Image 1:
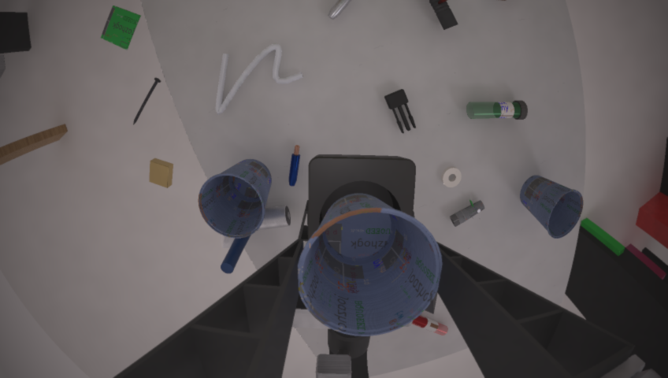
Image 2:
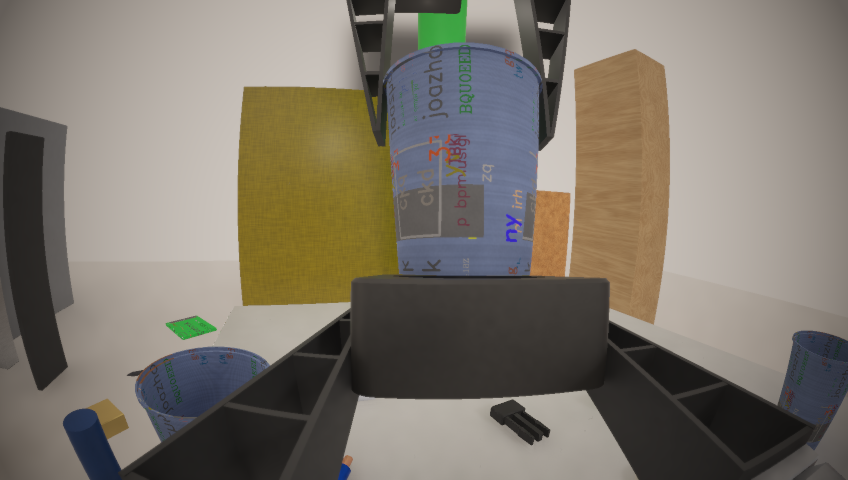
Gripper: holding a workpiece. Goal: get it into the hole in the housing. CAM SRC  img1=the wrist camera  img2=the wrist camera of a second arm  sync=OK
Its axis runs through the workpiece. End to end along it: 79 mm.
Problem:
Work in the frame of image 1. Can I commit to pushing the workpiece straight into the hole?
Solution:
Yes. It's lined up and straight, so guide it straight in.
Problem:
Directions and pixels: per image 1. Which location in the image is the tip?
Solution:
(358, 227)
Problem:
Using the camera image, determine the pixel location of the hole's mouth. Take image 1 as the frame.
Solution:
(361, 222)
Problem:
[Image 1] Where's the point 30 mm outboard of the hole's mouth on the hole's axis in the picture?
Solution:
(365, 236)
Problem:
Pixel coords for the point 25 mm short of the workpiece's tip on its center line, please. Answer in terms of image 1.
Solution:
(361, 239)
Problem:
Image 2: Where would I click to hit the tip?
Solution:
(464, 274)
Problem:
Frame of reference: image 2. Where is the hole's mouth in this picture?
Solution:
(468, 276)
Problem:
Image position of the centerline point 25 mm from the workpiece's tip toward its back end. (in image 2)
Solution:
(464, 210)
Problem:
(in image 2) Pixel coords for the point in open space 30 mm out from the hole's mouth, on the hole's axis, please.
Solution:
(468, 202)
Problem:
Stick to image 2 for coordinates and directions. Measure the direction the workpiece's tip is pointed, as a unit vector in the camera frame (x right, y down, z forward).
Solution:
[-0.01, 1.00, -0.09]
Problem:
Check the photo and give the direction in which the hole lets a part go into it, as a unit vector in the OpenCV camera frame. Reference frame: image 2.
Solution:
[-0.01, 1.00, -0.09]
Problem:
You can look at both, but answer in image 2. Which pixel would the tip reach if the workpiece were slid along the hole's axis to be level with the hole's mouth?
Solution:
(464, 276)
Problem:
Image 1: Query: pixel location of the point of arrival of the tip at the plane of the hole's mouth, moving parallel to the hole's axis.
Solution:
(358, 226)
